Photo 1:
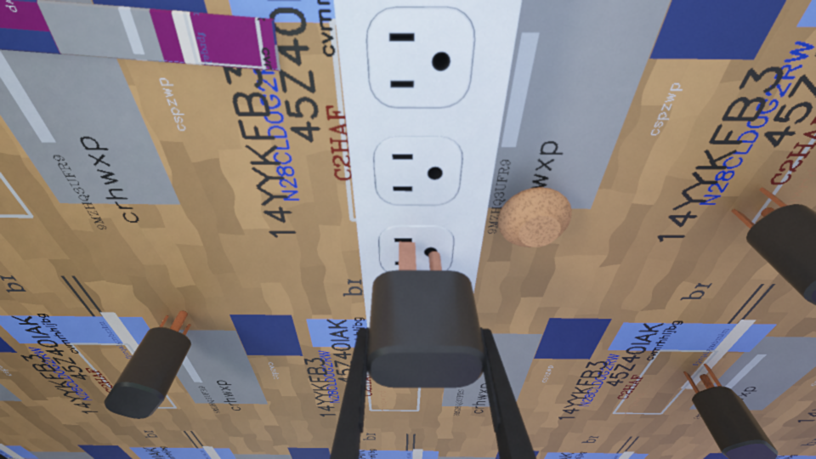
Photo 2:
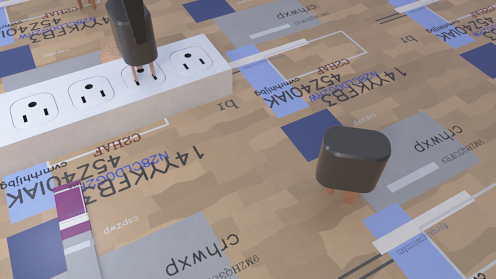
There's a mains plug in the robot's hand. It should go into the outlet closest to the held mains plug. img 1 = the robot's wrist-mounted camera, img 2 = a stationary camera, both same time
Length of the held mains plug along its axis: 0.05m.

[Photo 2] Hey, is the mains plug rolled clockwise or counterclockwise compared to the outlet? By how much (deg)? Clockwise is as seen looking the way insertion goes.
Clockwise, 1 degree
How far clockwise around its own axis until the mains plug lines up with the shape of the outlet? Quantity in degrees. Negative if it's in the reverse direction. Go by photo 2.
-1
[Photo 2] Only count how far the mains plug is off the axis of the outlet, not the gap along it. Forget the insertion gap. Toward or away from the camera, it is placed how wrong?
Too far away from the camera
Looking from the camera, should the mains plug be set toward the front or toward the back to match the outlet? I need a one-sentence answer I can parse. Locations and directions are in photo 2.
It should be set toward the front.
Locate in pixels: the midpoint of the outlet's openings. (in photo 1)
[416, 252]
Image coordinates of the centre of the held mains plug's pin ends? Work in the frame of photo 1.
[419, 254]
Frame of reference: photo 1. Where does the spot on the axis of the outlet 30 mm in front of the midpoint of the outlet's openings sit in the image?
[417, 312]
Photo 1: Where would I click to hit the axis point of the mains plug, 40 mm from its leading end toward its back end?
[424, 342]
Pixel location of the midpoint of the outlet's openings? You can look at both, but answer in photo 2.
[143, 75]
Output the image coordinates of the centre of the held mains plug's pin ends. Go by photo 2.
[142, 72]
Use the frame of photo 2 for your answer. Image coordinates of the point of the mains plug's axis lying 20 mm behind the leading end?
[136, 48]
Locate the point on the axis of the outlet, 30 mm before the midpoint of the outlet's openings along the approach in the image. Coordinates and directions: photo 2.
[134, 39]
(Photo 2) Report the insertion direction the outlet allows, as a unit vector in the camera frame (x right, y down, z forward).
[-0.02, 0.65, 0.76]
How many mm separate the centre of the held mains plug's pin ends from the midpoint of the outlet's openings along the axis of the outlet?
2 mm
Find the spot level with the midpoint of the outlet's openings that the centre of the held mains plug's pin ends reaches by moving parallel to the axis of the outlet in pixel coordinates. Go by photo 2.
[142, 74]
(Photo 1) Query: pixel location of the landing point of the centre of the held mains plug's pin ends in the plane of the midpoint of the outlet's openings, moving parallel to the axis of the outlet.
[419, 251]
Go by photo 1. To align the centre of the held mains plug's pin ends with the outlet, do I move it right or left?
Left
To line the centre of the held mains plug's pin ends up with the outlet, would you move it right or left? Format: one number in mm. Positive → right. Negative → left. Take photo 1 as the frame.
-1
